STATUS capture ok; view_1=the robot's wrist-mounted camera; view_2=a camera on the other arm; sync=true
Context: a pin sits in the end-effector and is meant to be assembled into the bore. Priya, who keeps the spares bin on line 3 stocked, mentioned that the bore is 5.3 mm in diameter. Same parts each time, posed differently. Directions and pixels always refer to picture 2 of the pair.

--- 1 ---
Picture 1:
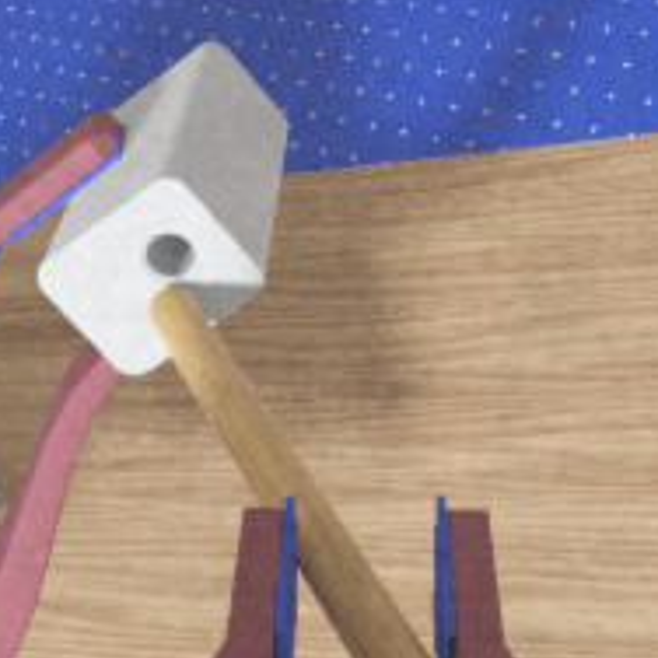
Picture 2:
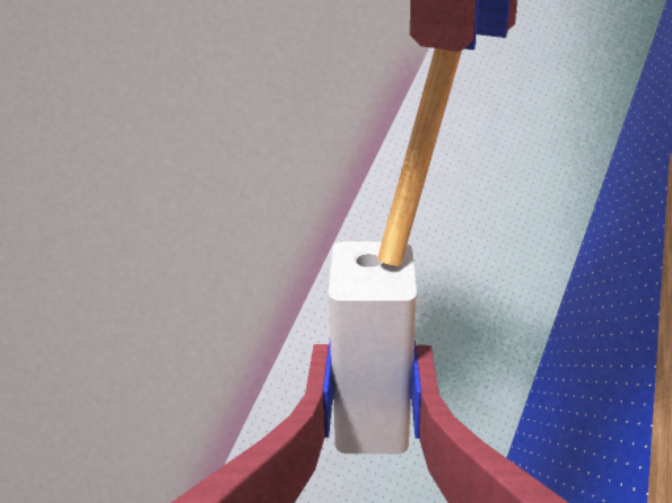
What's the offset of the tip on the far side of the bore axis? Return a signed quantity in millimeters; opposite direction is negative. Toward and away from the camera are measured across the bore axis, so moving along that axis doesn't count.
-3.1
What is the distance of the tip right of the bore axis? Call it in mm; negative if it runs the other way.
4.2
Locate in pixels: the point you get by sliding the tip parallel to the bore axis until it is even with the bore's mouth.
[389, 267]

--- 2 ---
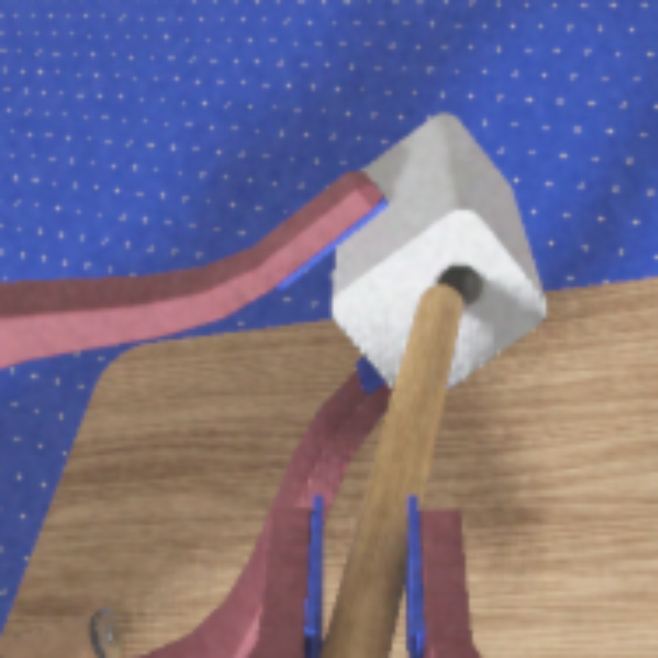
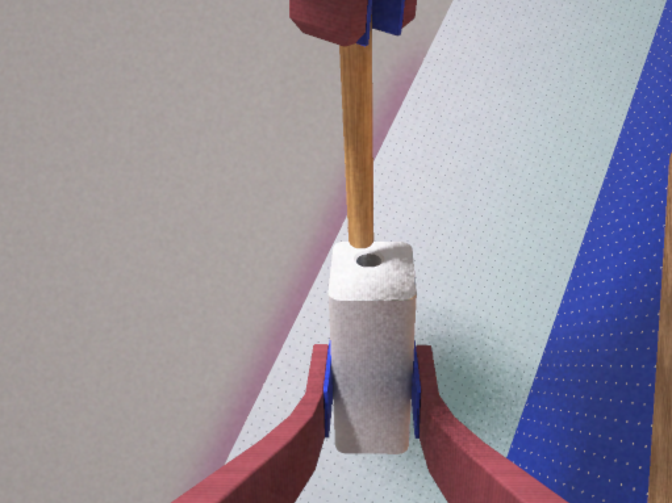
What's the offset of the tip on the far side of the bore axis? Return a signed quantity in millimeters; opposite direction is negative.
-1.9
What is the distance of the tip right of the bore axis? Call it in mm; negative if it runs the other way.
-1.6
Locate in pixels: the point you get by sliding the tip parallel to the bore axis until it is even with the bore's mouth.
[361, 263]

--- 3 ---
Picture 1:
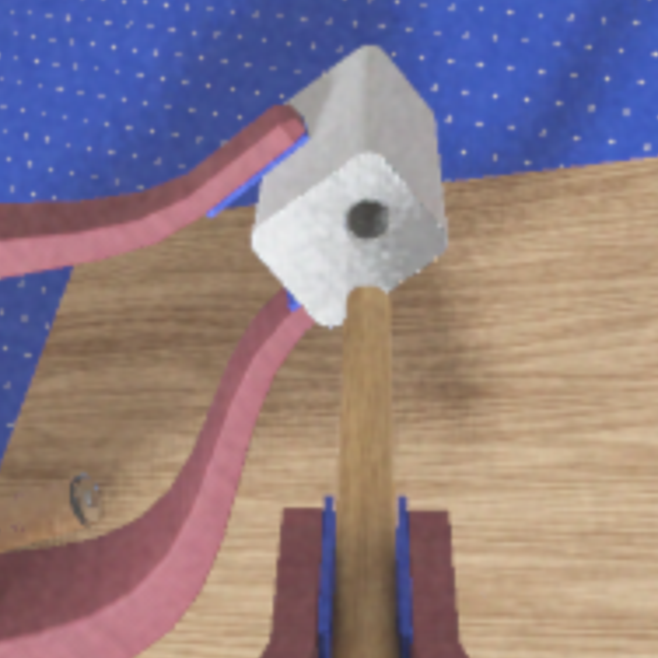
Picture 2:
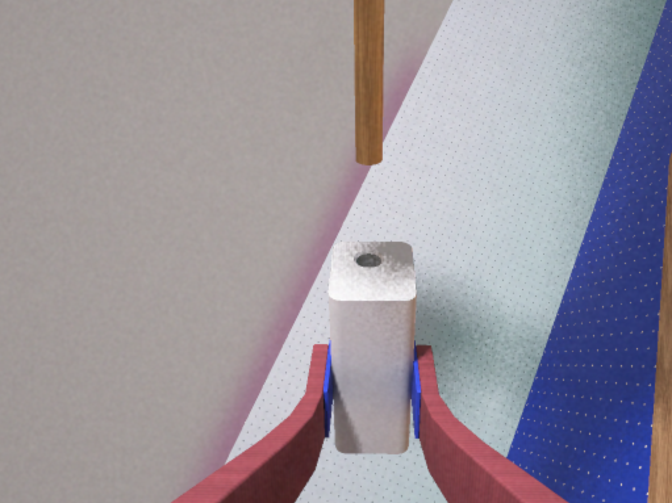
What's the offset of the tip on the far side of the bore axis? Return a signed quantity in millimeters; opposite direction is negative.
0.0
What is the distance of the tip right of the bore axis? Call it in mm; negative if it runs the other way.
0.0
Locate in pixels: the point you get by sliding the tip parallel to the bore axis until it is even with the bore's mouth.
[369, 258]

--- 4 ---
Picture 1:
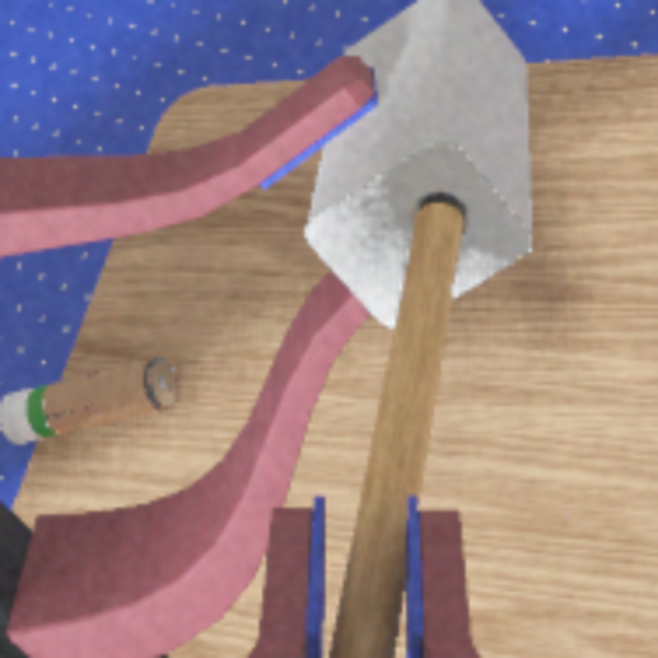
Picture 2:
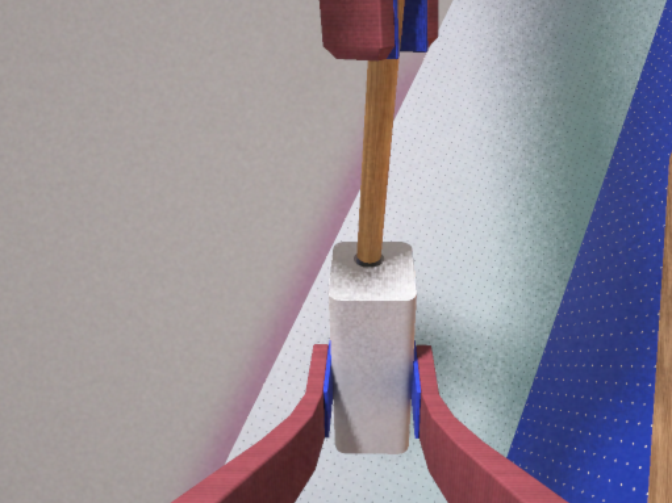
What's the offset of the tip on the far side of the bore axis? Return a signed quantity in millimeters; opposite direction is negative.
0.0
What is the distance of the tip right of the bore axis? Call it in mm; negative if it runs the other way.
0.0
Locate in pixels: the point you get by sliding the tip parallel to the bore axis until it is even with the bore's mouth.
[368, 258]

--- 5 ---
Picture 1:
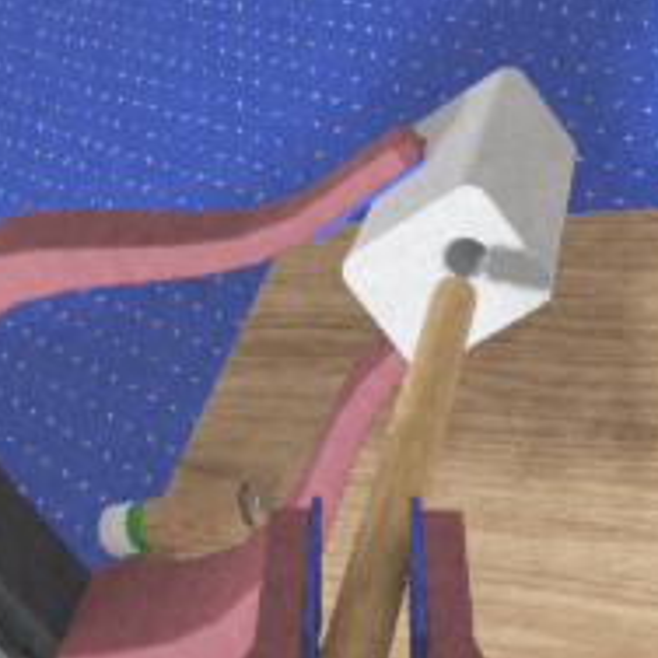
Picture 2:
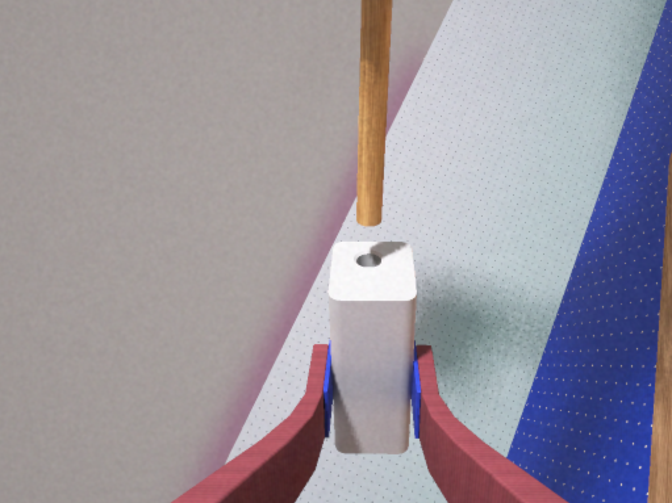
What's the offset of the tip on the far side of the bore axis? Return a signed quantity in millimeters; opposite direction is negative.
0.0
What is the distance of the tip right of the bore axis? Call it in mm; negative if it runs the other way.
0.0
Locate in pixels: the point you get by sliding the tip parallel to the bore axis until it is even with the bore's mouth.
[369, 258]

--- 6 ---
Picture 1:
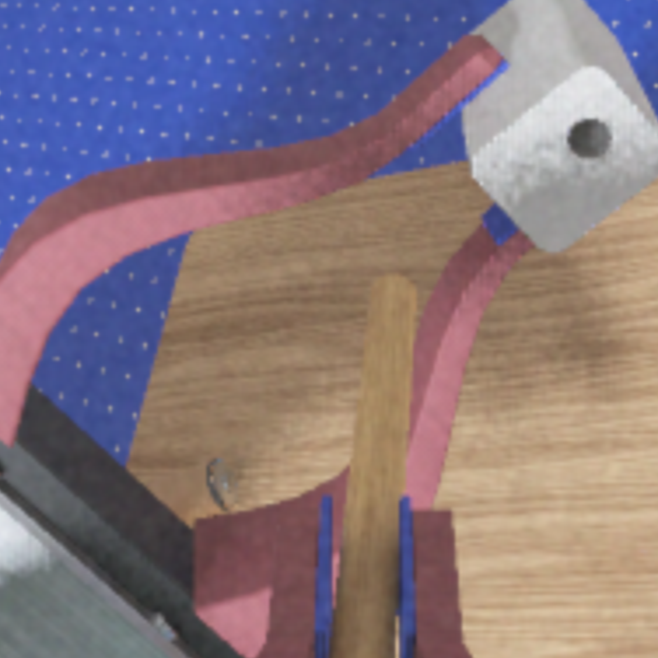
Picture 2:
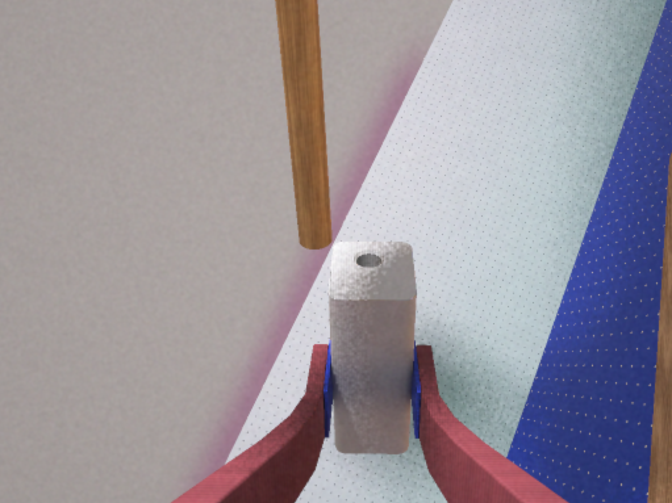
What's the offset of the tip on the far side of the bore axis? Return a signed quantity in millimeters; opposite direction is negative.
-24.3
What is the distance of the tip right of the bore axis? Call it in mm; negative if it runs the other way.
-9.4
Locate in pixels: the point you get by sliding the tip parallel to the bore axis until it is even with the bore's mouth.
[321, 340]
